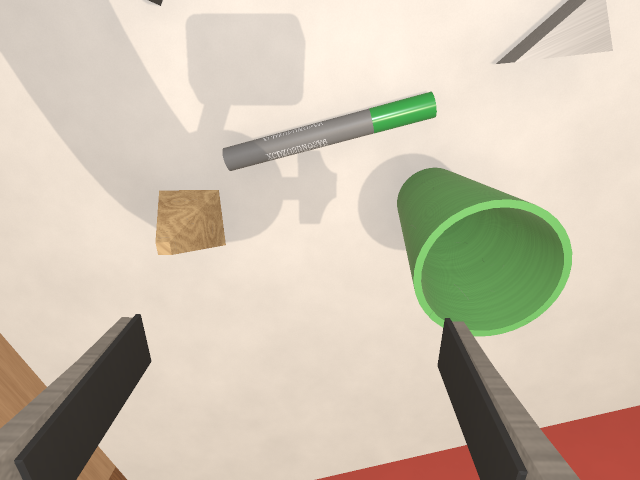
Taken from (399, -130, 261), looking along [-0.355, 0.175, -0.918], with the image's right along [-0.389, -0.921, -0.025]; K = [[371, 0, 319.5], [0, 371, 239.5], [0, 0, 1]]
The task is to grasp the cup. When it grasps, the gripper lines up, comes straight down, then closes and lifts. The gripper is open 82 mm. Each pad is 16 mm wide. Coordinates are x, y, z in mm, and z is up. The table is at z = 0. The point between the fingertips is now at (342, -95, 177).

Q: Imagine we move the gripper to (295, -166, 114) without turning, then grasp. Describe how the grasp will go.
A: The fingers miss it, and close on air.

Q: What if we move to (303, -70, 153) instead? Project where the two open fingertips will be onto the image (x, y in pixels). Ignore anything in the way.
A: (177, 392) and (389, 396)

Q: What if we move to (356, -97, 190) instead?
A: (94, 322) and (446, 327)

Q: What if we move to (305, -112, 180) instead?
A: (257, 419) and (533, 425)

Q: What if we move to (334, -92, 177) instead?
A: (152, 360) and (437, 364)

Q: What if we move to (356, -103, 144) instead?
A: (187, 236) and (425, 238)

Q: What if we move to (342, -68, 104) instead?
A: (170, 256) and (343, 258)

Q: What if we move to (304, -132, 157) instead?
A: (322, 348) and (560, 352)
